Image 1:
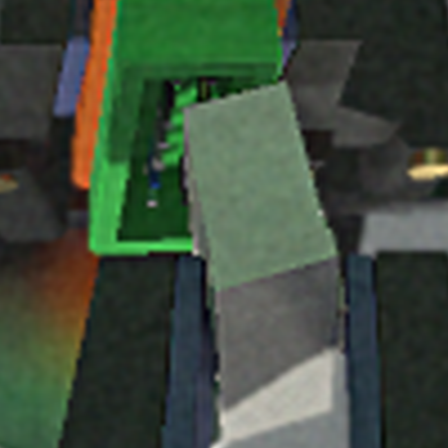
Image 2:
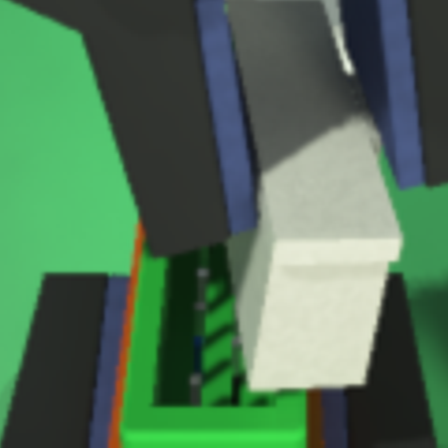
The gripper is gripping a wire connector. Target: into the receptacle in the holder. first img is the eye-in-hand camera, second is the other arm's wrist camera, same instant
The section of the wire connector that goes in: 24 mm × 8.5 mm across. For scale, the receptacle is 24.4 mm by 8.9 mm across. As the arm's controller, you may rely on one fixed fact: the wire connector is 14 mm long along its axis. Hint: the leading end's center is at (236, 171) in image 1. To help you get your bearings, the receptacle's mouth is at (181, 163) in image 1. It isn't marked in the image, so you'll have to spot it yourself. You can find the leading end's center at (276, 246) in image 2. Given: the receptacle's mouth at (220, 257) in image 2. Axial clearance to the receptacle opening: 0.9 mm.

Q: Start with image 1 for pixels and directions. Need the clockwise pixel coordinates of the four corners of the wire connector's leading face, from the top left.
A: (181, 104), (285, 78), (285, 229), (193, 255)
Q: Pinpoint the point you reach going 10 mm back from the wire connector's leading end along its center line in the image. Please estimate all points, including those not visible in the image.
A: (264, 296)
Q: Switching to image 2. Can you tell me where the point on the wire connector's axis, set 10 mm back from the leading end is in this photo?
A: (294, 145)
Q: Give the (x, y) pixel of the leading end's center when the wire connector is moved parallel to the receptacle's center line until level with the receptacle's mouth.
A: (276, 255)
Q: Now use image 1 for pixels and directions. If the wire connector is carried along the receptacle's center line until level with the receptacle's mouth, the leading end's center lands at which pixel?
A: (236, 160)
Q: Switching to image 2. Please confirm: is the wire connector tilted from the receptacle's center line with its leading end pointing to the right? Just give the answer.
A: No
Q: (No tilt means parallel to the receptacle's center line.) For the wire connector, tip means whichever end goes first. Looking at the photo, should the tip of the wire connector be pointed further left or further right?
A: It should be pointed further right.
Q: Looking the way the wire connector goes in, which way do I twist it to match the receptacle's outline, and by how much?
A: Clockwise, 10°
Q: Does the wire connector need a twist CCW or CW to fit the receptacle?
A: It needs a 10° twist CW.
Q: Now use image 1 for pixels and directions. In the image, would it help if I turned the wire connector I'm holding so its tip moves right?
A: Yes
